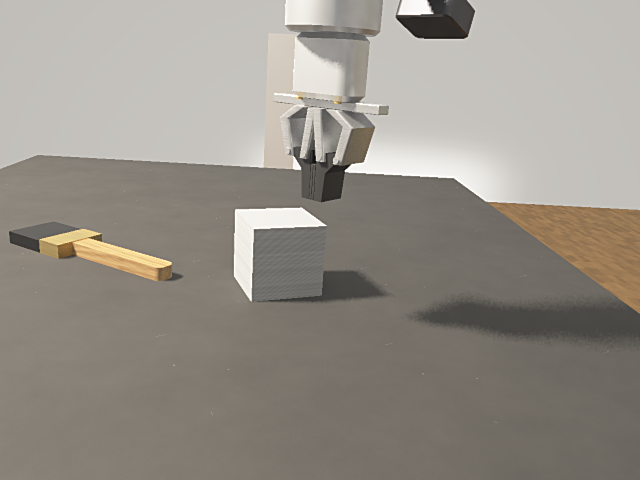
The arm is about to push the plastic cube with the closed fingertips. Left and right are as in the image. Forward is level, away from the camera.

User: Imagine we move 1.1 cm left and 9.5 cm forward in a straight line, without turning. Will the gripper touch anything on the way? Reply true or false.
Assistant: false
